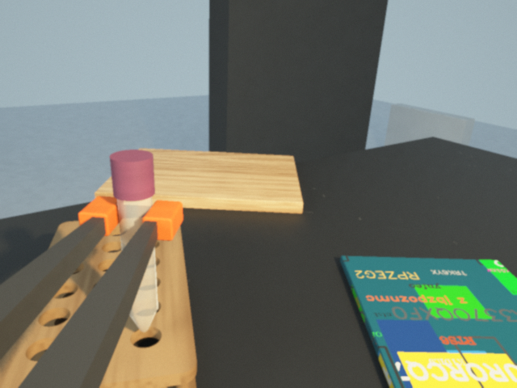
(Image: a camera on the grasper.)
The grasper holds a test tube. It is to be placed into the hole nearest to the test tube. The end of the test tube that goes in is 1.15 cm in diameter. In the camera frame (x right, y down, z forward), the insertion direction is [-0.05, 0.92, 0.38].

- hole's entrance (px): [146, 336]
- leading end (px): [144, 329]
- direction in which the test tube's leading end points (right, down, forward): [-0.05, 0.92, 0.38]
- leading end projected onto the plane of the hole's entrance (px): [145, 339]
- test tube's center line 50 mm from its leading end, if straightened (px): [136, 216]
